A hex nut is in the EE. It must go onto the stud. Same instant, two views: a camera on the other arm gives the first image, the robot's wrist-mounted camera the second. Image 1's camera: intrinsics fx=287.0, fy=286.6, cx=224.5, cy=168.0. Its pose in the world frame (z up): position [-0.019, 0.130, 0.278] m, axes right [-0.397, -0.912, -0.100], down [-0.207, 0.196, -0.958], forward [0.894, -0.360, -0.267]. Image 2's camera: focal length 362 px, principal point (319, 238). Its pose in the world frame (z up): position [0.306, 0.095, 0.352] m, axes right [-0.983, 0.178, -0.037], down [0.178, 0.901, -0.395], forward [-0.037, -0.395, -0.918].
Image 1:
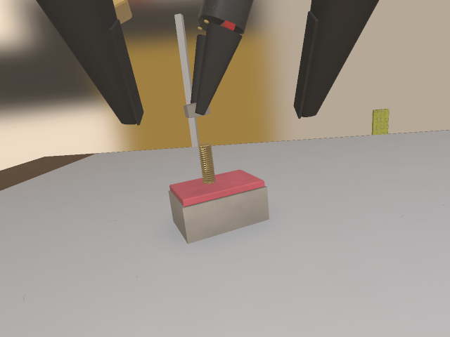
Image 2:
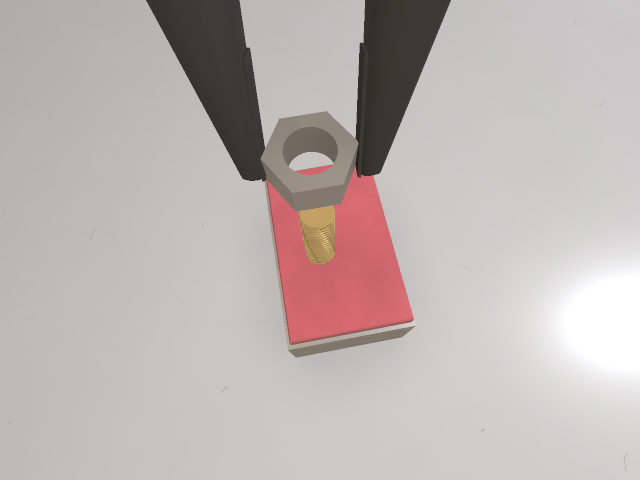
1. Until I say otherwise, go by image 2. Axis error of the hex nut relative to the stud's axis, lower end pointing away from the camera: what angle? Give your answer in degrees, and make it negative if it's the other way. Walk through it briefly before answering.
If it were straight, the hex nut would be seen about 34° from end-on
It's seen about 29° from end-on
Its rear end leans 34 - 29 = 5° nearer to the camera, so its lower end points further from the camera
Final answer: 5
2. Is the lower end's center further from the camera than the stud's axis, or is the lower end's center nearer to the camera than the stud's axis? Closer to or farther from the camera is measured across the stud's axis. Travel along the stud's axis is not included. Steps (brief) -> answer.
Image 2: lower end at (311, 173), stud at (316, 211)
Image 1: lower end at (197, 115), stud at (204, 144)
Let g be the gap along the axis, d the offset away from image 2's camera, and s the offset to the right in image 2
s ≈ -0.4 mm
In image 2 it looks 12.8 mm out along the axis: 0.46 g + 0.89 d = 12.8
In image 1 it looks 33.9 mm out along the axis: 0.98 g + 0.04 d - 0.17 s = 33.9
Solving: g = 34.7 mm, d = -3.5 mm
Final answer: nearer
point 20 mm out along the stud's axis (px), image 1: (202, 127)
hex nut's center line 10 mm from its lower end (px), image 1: (196, 106)
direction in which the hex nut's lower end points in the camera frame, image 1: [0.16, 0.94, 0.30]
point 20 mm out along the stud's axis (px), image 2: (314, 186)
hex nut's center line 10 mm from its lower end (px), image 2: (310, 156)
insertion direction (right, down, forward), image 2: [0.04, 0.39, 0.92]
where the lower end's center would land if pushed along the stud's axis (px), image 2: (316, 219)
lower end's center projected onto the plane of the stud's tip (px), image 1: (201, 145)
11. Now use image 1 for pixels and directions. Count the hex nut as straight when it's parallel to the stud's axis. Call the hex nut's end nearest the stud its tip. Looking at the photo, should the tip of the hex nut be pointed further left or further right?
It should be pointed further left.
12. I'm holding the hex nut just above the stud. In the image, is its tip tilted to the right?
Yes
